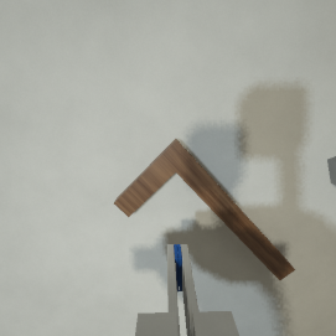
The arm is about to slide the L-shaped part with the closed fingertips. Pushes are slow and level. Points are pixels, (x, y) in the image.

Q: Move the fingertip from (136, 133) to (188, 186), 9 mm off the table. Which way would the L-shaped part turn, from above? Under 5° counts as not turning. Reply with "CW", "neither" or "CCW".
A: neither
